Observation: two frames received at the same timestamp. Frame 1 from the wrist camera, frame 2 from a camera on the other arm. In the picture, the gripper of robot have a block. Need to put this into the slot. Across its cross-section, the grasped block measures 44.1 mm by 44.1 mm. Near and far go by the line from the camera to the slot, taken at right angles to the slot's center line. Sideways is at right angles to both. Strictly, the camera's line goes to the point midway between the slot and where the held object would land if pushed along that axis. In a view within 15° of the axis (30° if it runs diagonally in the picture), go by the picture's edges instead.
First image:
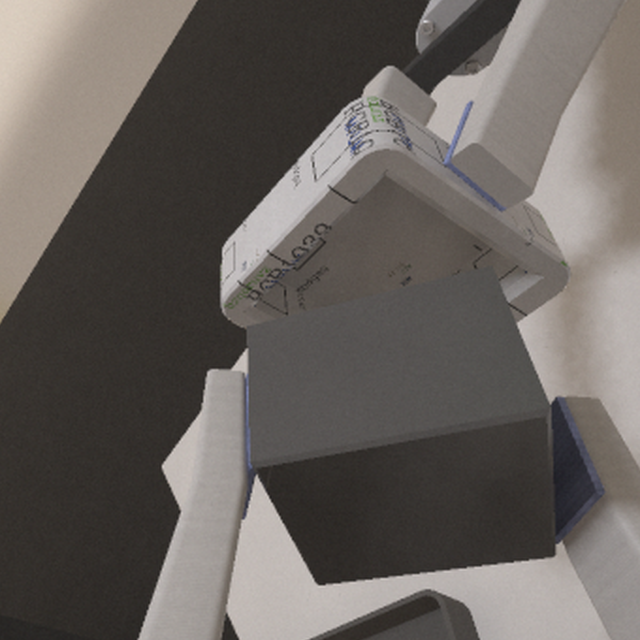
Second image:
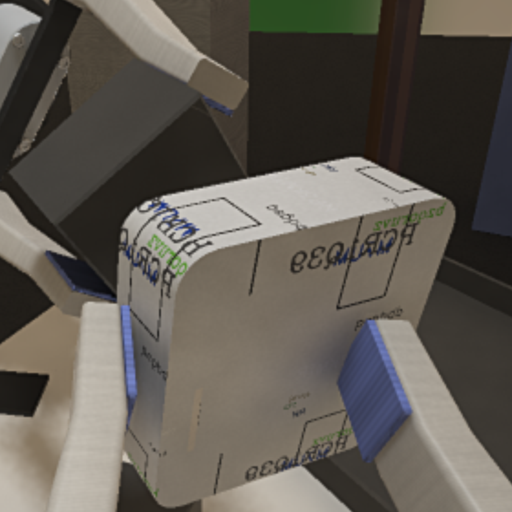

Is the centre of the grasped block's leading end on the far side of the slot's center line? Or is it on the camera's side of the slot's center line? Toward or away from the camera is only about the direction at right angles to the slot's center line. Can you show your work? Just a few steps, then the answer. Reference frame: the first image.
The first image: leading end at (383, 372), slot at (386, 295)
The second image: leading end at (169, 219), slot at (235, 305)
Let g be the gap along the axis, d the offset away from the first image's camera, and s the offset to the right in the first image
s ≈ -4.1 mm
In the first image it looks 15.0 mm out along the axis: 0.68 g + 0.74 d + 0.01 s = 15.0
In the second image it looks 25.8 mm out along the axis: 0.77 g - 0.64 d + 0.07 s = 25.8
Solving: g = 28.8 mm, d = -6.1 mm
Answer: camera's side

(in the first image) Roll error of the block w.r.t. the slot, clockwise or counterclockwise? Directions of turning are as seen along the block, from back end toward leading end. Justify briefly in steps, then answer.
Across its leading end, its midline runs from (281, 393) to (495, 348)
Matched to the slot, that would run from (314, 424) to (468, 309)
So it's rolled about 35° clockwise
Answer: clockwise

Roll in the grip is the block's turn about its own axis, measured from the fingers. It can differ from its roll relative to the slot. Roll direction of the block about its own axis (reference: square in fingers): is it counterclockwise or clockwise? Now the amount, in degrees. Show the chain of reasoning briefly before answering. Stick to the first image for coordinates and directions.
Across its leading end, its midline runs from (281, 393) to (495, 348)
Square in the fingers, that would run from (279, 364) to (488, 380)
So it's rolled about 25° counterclockwise
Answer: counterclockwise, 25°

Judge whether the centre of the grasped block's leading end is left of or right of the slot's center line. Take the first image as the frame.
left
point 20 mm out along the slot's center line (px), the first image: (401, 356)
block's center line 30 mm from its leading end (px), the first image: (410, 499)
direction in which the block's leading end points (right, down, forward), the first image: [0.06, -0.72, 0.69]
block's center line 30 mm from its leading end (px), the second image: (115, 173)
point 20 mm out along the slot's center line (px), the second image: (186, 262)
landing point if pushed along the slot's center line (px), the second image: (238, 277)
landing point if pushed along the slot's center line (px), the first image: (364, 280)

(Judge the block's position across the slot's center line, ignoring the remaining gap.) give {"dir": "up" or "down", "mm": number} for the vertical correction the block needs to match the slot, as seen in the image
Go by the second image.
{"dir": "down", "mm": 4.9}
